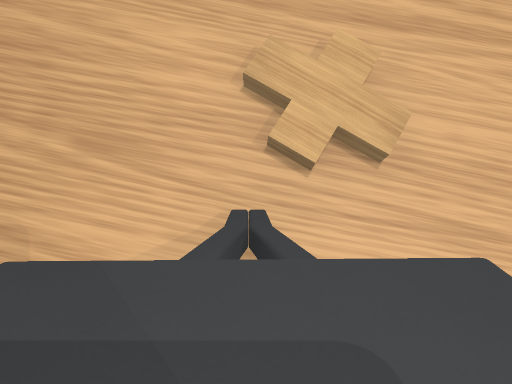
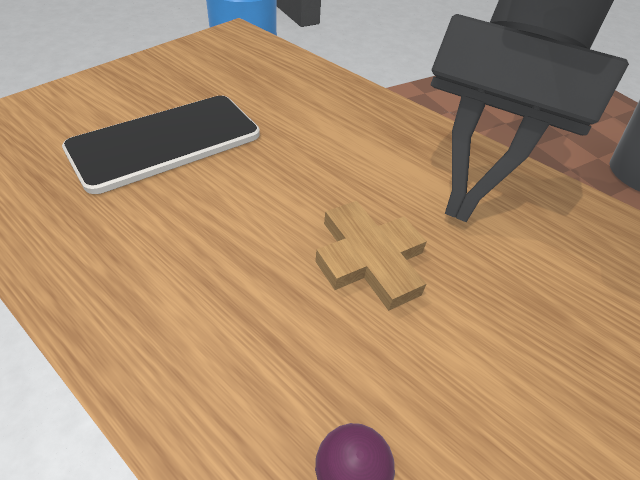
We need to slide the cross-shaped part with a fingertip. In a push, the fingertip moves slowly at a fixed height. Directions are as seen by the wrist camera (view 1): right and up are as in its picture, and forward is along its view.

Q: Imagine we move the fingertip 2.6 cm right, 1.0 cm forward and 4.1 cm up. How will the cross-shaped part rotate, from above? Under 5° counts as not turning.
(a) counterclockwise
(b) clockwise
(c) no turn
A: c
